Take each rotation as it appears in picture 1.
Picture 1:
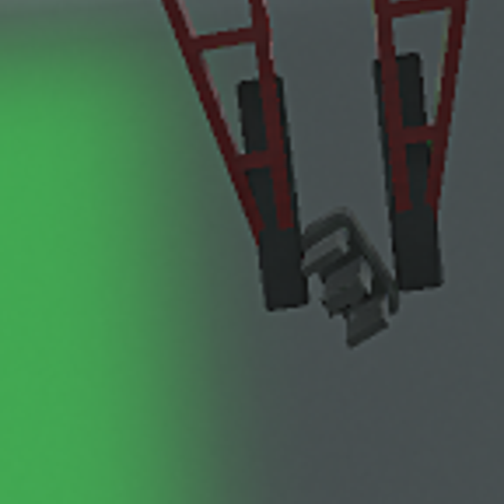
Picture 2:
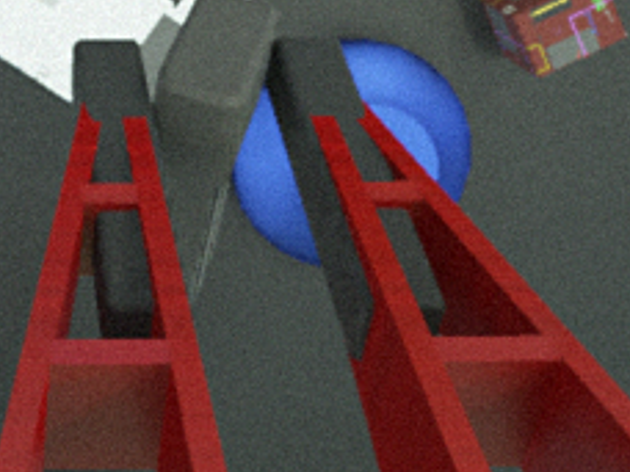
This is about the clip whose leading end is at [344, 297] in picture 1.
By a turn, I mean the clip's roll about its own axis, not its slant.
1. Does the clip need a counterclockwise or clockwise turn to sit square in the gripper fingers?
clockwise
